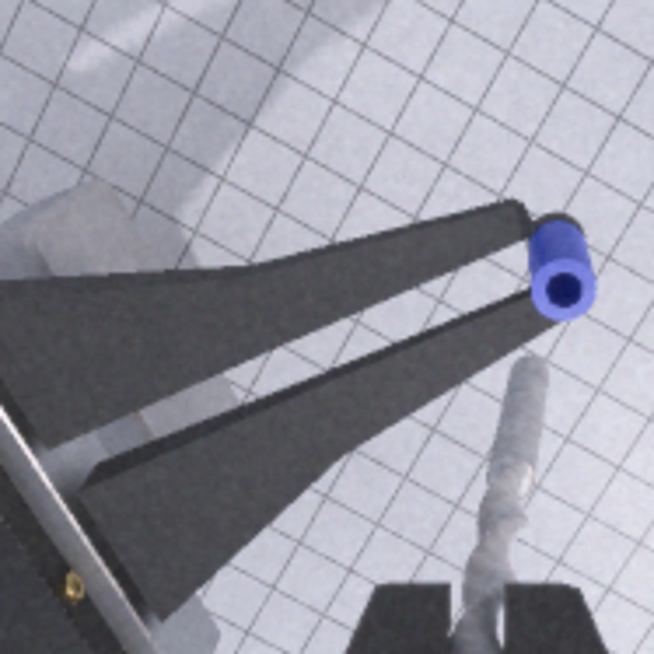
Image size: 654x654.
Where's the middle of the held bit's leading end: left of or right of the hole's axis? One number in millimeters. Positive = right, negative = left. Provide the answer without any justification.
-5.9

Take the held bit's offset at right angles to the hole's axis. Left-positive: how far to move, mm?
-5.9 mm

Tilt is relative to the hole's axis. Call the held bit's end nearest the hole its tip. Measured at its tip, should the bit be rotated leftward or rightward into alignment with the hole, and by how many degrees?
Leftward, 5°

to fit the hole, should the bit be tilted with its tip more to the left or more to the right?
left

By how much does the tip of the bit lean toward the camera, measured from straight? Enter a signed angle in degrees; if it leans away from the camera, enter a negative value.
-4°

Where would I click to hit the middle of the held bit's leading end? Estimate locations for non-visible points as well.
(530, 372)

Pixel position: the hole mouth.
(564, 290)

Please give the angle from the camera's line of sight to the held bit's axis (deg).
20

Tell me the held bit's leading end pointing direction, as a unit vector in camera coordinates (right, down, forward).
[0.09, -0.29, 0.95]

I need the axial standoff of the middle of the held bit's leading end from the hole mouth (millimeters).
30.7

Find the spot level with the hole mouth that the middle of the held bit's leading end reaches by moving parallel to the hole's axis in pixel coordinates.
(523, 290)
